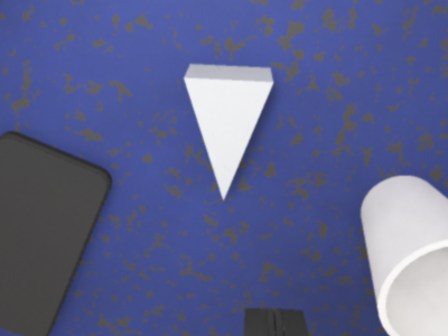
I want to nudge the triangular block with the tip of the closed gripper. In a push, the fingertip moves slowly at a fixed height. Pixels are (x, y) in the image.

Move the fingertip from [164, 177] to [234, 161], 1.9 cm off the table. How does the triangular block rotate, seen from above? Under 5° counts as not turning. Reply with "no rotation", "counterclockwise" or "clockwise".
counterclockwise
